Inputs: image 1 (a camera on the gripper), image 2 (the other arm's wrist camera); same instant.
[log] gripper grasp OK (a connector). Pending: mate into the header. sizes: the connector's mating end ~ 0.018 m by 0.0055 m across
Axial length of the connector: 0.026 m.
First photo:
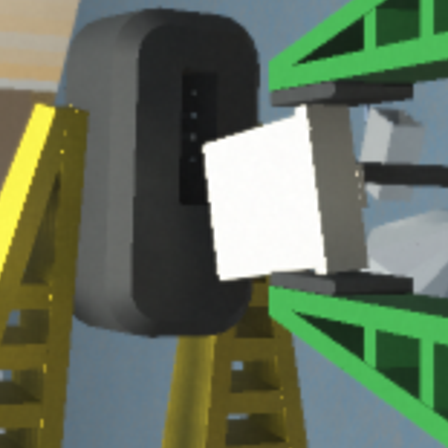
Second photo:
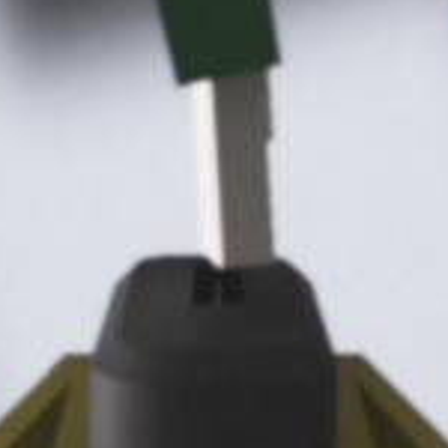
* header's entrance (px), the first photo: [198, 137]
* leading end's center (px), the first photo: [228, 210]
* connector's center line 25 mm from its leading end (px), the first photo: [333, 187]
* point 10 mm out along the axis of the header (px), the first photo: [239, 135]
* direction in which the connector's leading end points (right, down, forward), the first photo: [-0.46, 0.12, 0.88]
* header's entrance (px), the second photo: [218, 282]
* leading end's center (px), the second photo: [237, 259]
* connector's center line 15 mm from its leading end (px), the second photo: [228, 111]
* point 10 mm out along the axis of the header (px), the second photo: [218, 192]
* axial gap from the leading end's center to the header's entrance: 4.8 mm
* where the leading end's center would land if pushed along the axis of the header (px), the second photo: [237, 305]
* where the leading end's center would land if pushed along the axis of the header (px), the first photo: [209, 210]
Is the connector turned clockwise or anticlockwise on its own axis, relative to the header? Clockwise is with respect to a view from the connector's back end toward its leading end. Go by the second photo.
anticlockwise
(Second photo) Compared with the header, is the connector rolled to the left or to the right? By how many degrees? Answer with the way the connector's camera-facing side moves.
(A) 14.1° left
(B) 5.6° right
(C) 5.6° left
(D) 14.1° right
B
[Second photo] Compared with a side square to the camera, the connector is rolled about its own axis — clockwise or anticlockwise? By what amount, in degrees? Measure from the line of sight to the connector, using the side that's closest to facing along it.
anticlockwise, 6.1°
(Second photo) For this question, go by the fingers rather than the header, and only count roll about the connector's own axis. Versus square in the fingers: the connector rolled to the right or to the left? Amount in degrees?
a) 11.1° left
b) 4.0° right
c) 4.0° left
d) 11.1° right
b
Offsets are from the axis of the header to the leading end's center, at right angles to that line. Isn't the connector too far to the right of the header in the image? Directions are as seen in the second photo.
Yes
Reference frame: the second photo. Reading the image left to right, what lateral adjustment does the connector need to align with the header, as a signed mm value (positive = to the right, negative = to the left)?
-2.1 mm
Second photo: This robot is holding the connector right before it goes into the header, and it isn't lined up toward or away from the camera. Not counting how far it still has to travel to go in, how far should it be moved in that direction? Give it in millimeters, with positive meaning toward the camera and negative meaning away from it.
-9.7 mm
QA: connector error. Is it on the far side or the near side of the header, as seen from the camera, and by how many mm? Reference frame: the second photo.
Near side, 9.7 mm
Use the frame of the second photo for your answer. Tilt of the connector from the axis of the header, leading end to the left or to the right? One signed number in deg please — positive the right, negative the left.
3.8
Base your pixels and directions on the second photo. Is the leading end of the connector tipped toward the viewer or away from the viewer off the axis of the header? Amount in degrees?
toward, 7.1°
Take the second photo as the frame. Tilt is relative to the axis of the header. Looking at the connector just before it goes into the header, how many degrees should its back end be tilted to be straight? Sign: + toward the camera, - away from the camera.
+7.1°
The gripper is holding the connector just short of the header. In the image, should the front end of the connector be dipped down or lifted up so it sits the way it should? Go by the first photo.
up
